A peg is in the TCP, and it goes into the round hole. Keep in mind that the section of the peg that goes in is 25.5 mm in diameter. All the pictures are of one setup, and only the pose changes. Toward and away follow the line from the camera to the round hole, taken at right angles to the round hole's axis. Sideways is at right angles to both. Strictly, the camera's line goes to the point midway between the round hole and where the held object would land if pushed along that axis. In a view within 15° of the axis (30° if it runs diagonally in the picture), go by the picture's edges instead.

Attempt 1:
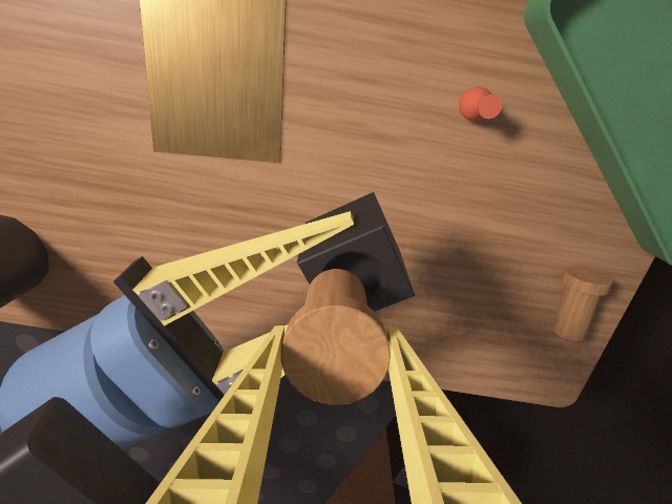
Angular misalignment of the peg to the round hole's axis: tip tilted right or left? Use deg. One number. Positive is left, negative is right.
0
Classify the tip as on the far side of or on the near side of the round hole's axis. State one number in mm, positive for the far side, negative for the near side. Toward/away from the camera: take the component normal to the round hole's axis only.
3
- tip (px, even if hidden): (336, 295)
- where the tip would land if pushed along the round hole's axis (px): (336, 287)

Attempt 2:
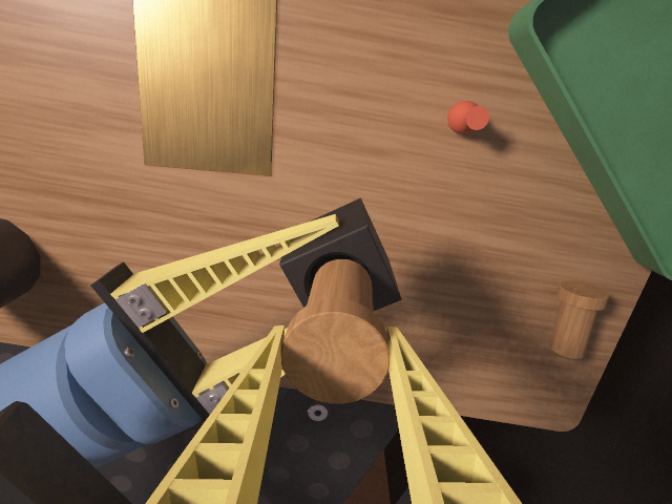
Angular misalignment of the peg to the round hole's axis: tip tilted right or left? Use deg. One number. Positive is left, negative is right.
-3
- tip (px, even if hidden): (342, 284)
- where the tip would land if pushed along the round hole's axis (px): (342, 283)

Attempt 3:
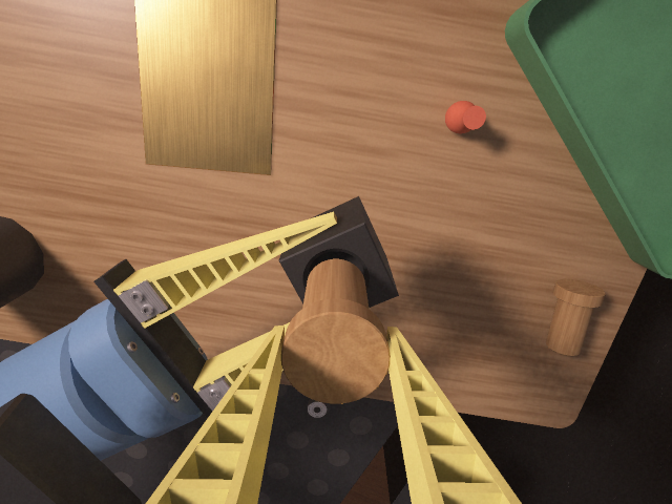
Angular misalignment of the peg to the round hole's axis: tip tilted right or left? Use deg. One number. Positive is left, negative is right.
0
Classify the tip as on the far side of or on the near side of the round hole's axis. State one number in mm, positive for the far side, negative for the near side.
0
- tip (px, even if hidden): (336, 284)
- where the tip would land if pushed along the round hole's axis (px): (336, 279)

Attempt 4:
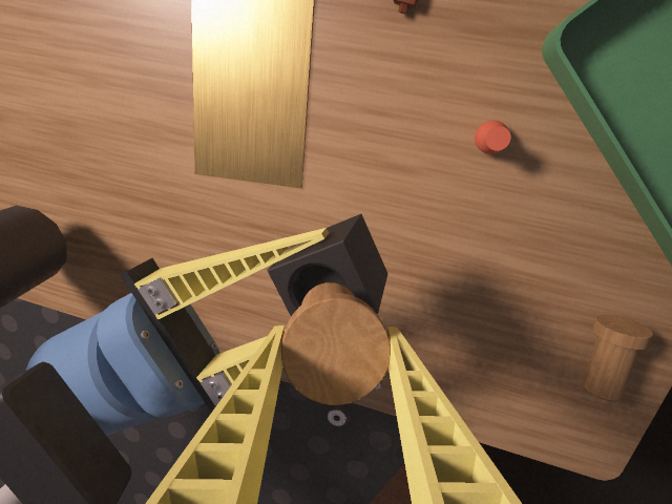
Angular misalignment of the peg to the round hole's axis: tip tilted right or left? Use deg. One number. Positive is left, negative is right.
7
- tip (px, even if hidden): (329, 310)
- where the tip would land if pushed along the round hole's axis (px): (335, 298)

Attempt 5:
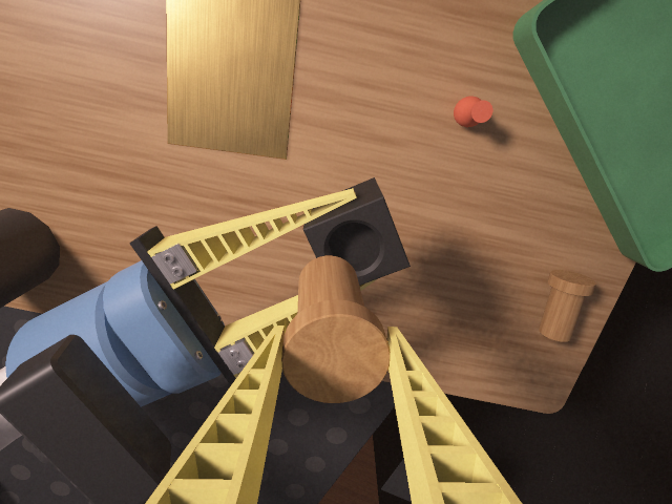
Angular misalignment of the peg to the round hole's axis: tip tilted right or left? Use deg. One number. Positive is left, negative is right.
4
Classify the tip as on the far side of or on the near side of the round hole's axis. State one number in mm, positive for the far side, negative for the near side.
5
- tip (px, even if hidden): (328, 280)
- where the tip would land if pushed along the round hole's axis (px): (329, 258)

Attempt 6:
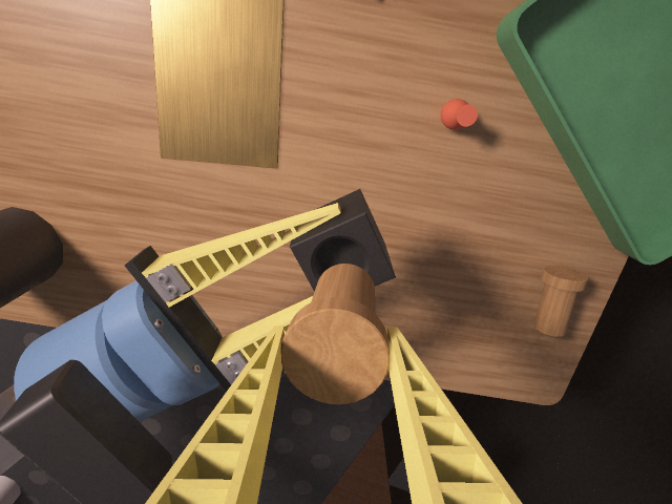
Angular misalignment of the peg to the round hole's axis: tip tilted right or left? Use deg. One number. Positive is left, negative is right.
-5
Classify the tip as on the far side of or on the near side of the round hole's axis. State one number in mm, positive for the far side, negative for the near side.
0
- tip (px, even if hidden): (346, 289)
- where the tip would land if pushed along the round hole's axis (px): (344, 263)

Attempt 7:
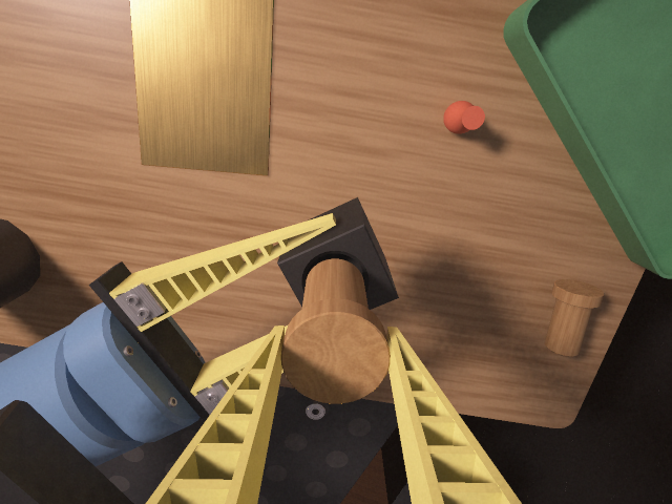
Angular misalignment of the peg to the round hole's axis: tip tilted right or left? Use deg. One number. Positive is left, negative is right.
0
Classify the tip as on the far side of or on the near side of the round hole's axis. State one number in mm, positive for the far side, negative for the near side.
0
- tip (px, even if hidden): (334, 284)
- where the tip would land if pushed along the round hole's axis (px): (334, 281)

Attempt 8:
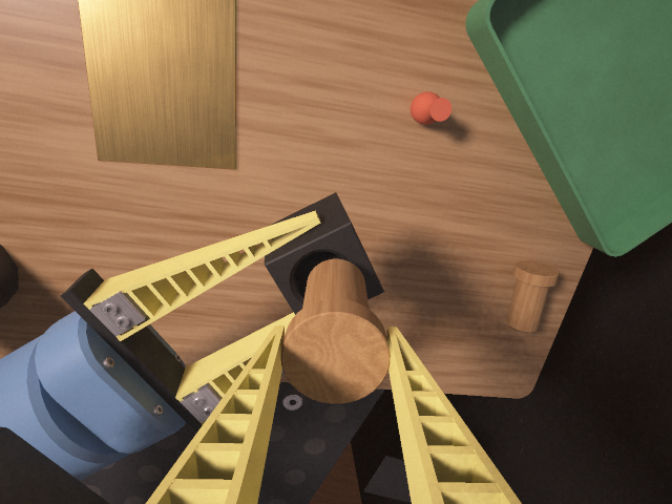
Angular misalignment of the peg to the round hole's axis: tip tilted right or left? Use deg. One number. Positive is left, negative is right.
-7
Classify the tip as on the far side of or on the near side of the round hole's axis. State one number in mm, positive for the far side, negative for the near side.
1
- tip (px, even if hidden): (336, 284)
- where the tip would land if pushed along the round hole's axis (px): (334, 279)
